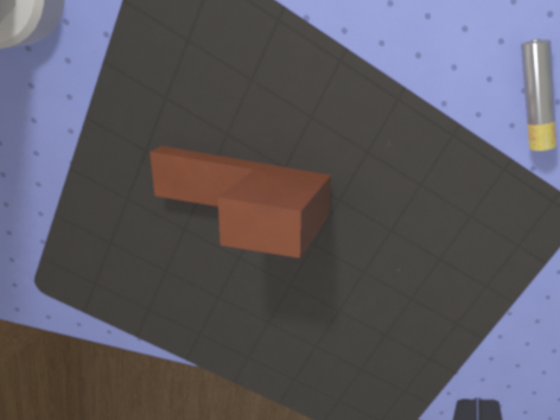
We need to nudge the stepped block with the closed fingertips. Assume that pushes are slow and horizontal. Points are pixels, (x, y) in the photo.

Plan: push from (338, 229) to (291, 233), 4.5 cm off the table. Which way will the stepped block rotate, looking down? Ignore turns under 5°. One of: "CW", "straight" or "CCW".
CW
